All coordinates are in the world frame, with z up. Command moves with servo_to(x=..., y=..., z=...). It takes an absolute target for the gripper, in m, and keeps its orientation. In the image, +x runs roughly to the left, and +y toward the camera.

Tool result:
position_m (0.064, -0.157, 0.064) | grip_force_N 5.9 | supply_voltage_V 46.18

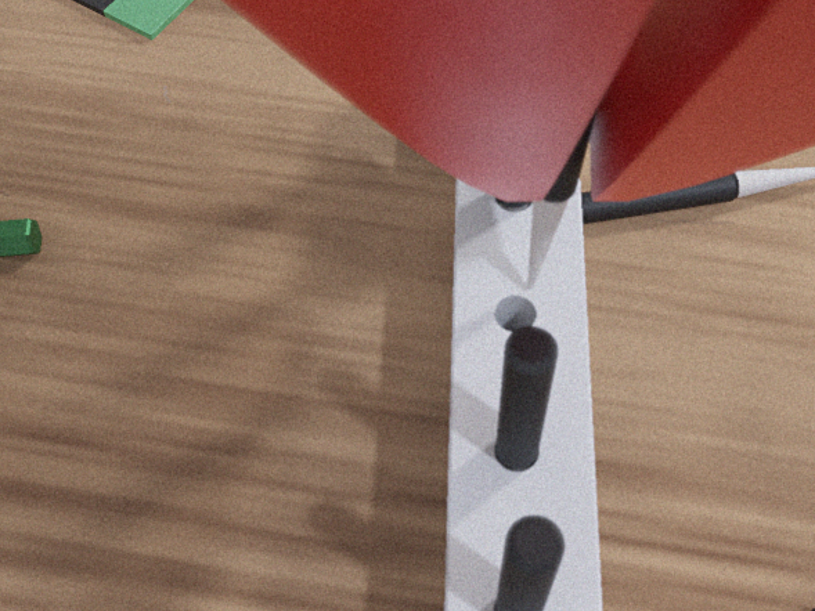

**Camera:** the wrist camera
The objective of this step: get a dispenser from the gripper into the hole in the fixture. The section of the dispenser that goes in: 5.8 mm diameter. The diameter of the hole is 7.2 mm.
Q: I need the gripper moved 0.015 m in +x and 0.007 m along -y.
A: servo_to(x=0.079, y=-0.164, z=0.064)
